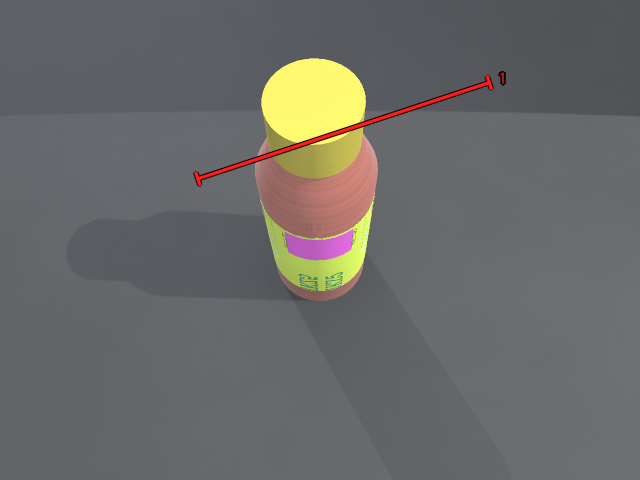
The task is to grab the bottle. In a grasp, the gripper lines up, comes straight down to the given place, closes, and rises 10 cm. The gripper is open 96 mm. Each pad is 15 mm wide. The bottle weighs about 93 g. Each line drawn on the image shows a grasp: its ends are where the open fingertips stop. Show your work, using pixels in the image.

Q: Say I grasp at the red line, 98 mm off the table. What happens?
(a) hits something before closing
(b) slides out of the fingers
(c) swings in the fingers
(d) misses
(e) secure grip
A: Open fingertips: (197, 178) and (489, 82)
Way in: clear.
The fingers overlap it by 22 mm from their tips.
Width at the pads: 32 mm
Once gripped, the pads press on it about 10° from head-on.
Weight: about 93 g
Center of mass: (317, 208), 1 mm horizontally from the middle of where it's gripped
The pads can hold that.
Answer: e
